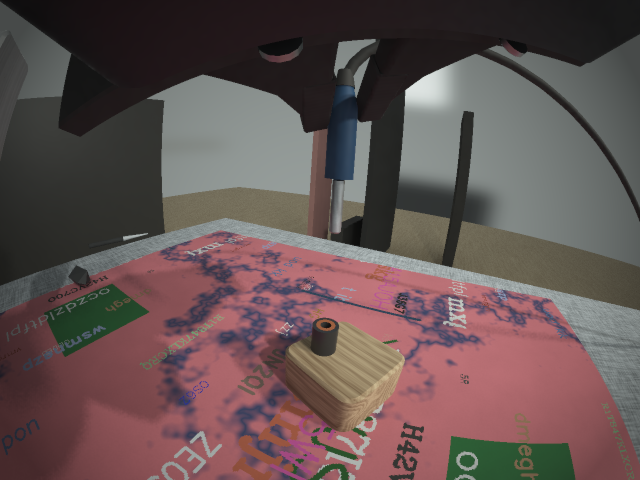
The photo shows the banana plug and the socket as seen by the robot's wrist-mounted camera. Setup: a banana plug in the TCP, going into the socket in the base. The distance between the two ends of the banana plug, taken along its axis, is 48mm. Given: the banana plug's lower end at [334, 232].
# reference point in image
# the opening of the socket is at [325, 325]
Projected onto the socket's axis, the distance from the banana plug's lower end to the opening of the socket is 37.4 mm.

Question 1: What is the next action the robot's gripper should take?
It's lined up and straight, so guide it straight in.
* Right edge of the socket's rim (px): [331, 325]
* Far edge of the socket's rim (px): [326, 321]
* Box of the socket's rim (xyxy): [320, 321, 331, 328]
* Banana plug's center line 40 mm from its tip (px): [343, 111]
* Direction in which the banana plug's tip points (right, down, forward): [-0.06, 0.95, 0.30]
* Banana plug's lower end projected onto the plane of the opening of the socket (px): [325, 325]
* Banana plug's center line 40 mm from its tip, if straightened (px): [344, 111]
